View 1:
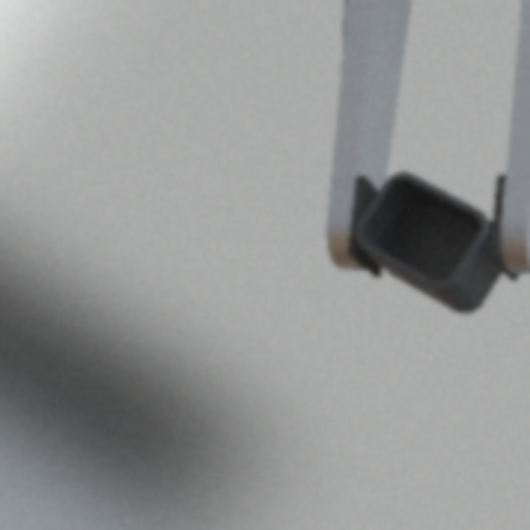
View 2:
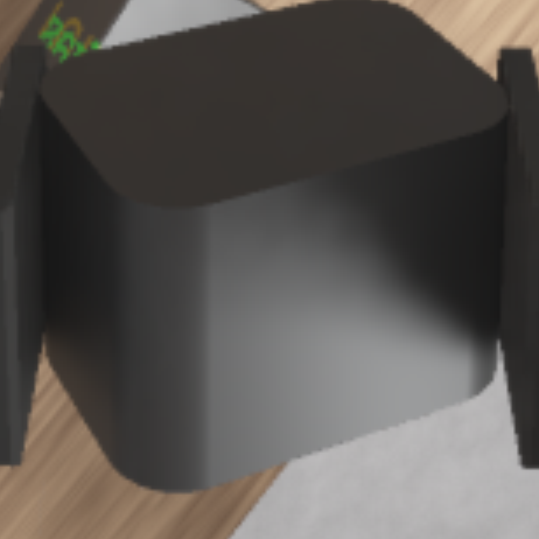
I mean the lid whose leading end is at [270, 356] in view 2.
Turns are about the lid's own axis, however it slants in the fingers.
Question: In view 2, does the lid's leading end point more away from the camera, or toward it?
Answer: away

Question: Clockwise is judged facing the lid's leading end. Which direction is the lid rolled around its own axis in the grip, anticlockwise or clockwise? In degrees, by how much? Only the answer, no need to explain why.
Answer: clockwise, 27°

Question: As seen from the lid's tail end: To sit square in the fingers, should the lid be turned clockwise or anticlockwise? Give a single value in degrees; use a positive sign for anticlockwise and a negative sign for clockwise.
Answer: -27

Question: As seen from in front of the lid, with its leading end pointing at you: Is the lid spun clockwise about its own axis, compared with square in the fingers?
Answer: yes

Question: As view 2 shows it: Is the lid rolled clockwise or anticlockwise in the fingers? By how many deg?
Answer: anticlockwise, 27°
